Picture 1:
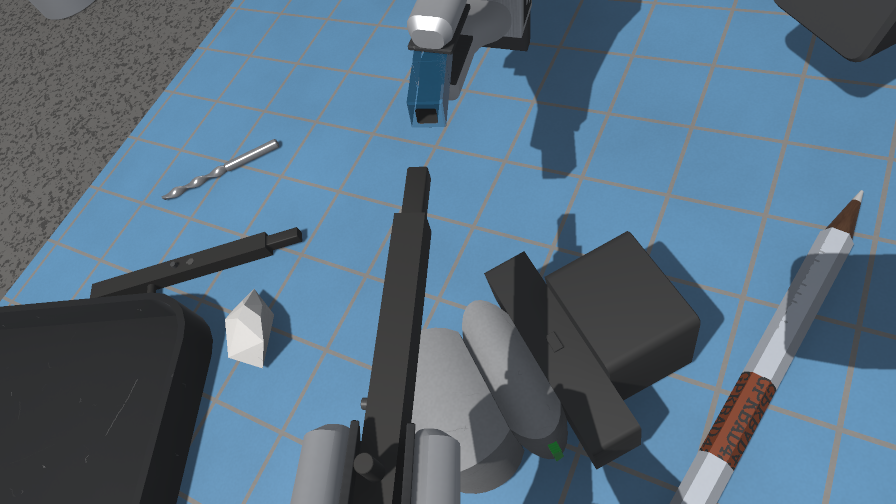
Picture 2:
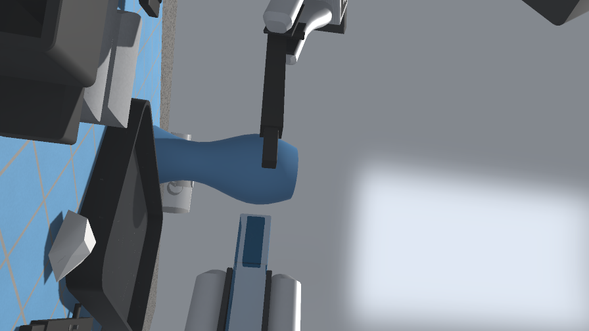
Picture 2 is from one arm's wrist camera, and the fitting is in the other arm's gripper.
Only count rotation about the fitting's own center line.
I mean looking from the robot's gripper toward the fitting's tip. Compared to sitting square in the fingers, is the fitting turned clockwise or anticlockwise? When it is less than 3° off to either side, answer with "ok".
anticlockwise
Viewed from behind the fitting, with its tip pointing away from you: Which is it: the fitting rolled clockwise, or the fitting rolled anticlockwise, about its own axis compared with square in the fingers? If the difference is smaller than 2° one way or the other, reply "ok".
anticlockwise
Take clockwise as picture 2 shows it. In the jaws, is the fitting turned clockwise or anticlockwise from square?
clockwise
